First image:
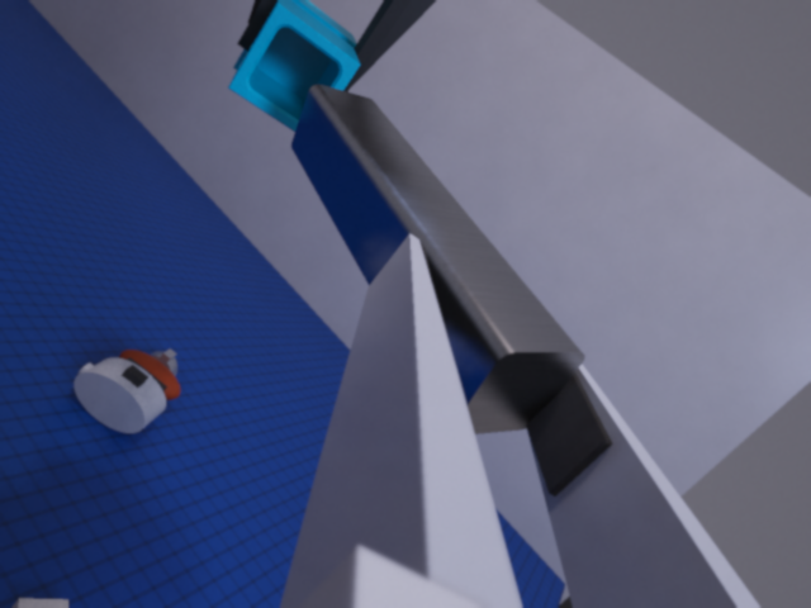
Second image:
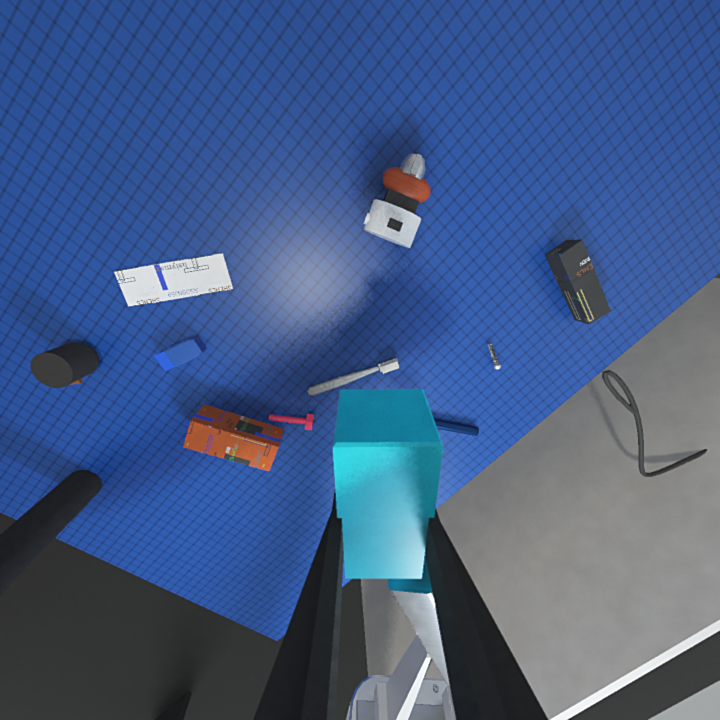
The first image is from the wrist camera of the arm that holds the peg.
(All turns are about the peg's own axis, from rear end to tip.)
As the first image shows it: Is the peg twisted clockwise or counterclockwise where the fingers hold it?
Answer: counterclockwise
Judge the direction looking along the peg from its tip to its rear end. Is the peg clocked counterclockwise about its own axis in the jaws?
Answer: no
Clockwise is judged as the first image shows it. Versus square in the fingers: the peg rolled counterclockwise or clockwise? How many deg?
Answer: 15 degrees counterclockwise
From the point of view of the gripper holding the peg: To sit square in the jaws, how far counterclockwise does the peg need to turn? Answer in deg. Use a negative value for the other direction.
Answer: -15
